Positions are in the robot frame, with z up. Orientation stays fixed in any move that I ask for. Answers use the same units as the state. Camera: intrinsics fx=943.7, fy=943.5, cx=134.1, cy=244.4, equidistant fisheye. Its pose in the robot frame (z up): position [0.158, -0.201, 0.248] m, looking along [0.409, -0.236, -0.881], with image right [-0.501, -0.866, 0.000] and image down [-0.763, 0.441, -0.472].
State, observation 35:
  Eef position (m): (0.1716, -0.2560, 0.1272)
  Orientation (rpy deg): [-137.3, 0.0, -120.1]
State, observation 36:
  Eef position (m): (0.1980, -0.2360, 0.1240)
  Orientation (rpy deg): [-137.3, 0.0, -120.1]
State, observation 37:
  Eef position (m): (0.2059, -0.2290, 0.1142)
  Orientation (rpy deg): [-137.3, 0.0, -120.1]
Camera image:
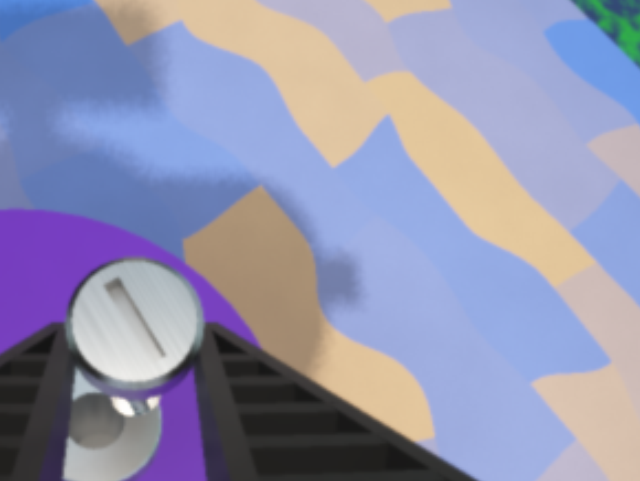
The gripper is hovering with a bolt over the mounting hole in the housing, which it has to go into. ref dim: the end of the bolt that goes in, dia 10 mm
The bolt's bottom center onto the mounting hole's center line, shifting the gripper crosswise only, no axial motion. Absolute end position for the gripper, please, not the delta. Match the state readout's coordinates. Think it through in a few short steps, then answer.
Now at (0.2059, -0.2290, 0.1142)
Move by (-0.0007, 0.0091, 0.0000)
x: 0.2059 - 0.0007 = 0.2052
y: -0.2290 + 0.0091 = -0.2199
z: 0.1142 + 0.0000 = 0.1142
Final answer: (0.2052, -0.2199, 0.1142)

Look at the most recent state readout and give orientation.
[-137.3, 0.0, -120.1]

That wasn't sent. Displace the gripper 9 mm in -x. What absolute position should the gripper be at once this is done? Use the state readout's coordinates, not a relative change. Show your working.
Now at (0.2059, -0.2290, 0.1142)
Move by (-0.0090, 0.0000, 0.0000)
x: 0.2059 - 0.0090 = 0.1969
y: -0.2290 + 0.0000 = -0.2290
z: 0.1142 + 0.0000 = 0.1142
Final answer: (0.1969, -0.2290, 0.1142)
